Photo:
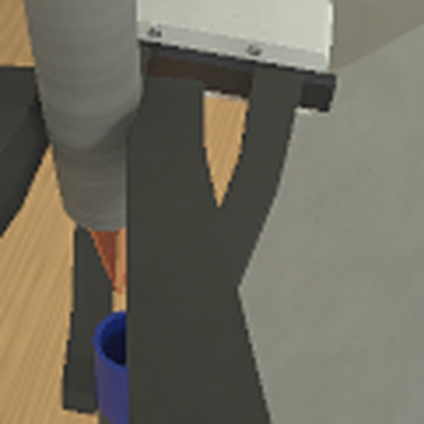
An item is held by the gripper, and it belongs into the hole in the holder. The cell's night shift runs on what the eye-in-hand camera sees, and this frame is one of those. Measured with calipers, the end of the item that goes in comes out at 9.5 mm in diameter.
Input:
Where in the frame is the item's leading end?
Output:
(120, 290)

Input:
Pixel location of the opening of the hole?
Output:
(128, 340)

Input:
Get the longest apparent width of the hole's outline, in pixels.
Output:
57

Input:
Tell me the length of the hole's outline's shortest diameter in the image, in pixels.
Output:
51

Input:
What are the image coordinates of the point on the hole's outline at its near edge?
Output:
(128, 366)

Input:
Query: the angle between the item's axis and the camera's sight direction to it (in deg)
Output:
29

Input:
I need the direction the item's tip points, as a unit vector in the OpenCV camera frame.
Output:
[-0.08, 0.71, 0.70]

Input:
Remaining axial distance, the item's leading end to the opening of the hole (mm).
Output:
17.0 mm

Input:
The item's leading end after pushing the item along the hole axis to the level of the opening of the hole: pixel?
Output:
(120, 326)

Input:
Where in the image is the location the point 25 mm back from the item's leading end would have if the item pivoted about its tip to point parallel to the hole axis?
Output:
(121, 224)

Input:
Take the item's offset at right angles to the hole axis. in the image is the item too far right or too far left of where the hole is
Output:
too far left

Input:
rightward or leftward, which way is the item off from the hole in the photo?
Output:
leftward

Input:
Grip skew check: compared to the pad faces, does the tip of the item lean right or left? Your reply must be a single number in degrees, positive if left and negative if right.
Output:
0

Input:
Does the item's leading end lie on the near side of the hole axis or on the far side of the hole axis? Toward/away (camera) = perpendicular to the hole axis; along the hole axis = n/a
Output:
Far side

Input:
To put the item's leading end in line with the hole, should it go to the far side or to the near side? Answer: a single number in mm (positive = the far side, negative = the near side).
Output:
-3.4

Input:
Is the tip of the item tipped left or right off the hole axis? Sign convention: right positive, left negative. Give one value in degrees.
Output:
+5

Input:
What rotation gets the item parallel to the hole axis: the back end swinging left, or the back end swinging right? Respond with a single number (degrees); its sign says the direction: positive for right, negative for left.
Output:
+5
